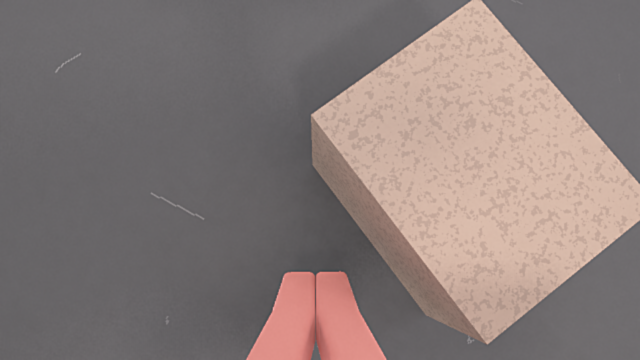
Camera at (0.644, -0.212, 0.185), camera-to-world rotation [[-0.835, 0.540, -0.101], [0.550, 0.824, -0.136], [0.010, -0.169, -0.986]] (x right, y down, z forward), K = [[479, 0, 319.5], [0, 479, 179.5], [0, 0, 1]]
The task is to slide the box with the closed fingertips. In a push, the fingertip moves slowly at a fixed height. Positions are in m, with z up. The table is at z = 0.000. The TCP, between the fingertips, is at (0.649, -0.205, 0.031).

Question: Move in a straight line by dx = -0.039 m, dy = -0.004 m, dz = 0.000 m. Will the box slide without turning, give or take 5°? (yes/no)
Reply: yes
